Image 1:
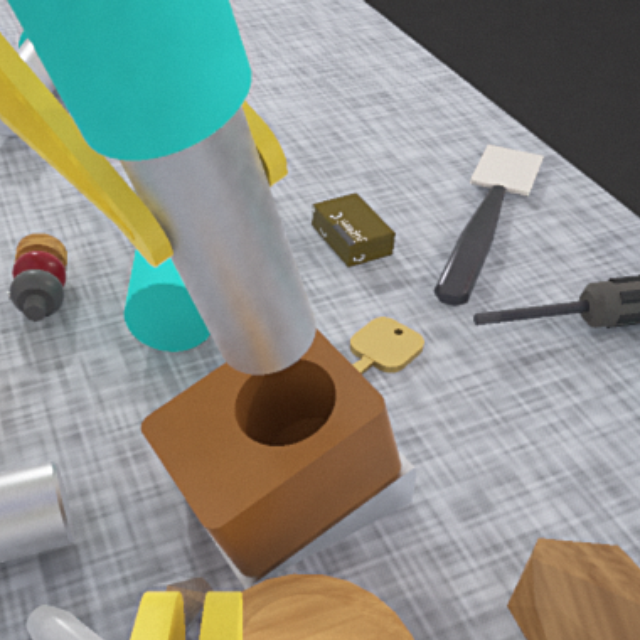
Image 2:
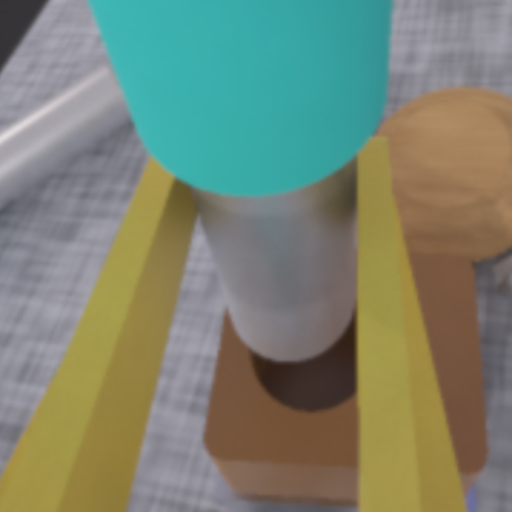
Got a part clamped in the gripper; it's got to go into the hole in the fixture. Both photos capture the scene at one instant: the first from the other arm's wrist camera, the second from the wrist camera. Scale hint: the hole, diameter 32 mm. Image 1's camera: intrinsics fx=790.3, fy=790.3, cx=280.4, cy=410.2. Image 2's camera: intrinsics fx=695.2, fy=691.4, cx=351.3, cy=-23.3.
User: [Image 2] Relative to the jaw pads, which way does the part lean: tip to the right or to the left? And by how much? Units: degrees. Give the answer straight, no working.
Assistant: 0°
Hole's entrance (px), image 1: [284, 401]
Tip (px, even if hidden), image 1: [268, 336]
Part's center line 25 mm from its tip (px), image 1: [241, 275]
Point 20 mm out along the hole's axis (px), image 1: [267, 362]
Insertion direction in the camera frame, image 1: [0.25, 0.54, 0.81]
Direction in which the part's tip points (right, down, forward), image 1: [0.25, 0.54, 0.81]
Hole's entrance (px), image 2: [313, 338]
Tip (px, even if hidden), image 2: [292, 295]
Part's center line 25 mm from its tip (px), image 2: [285, 244]
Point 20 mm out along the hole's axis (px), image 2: [310, 307]
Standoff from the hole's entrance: 29 mm
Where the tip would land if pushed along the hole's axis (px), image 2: [299, 340]
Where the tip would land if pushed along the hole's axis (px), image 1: [293, 393]
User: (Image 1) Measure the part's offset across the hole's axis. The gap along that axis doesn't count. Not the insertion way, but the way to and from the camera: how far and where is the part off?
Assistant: 1 mm too far from the camera
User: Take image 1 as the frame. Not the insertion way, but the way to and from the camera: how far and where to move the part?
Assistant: 1 mm closer to the camera
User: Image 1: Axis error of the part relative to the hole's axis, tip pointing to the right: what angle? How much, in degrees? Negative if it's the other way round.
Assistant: 0
